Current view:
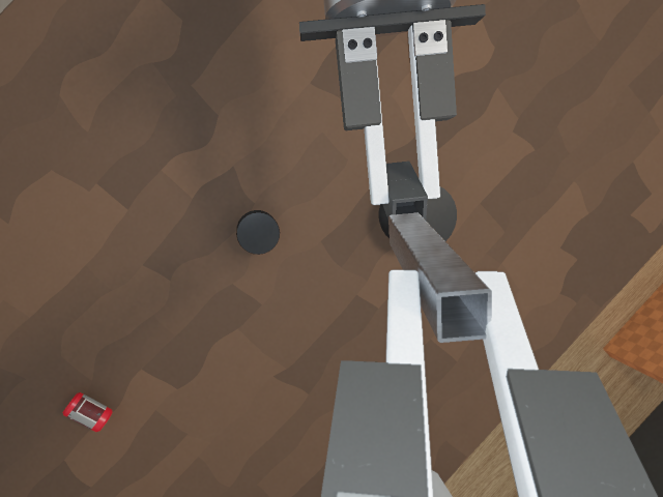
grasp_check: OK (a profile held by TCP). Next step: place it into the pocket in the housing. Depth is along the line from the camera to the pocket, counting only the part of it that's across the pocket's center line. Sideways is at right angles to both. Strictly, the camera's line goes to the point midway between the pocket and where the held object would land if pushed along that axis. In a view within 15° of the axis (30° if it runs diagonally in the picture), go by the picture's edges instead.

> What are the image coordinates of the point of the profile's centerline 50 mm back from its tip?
[427, 261]
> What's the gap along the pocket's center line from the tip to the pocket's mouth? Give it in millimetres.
31.6 mm
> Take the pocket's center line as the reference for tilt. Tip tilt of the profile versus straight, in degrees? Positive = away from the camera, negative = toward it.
+20°
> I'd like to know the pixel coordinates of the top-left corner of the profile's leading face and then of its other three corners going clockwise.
[388, 215], [419, 212], [420, 242], [389, 245]
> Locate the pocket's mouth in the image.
[409, 213]
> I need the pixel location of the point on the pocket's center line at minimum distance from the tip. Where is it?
[424, 247]
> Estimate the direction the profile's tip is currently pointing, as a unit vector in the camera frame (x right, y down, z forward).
[-0.01, -0.29, 0.96]
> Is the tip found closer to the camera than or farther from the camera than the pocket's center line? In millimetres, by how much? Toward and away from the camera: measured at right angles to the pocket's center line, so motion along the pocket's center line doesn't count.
closer, 15.4 mm
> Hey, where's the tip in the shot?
[404, 229]
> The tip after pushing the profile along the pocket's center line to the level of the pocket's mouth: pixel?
[391, 196]
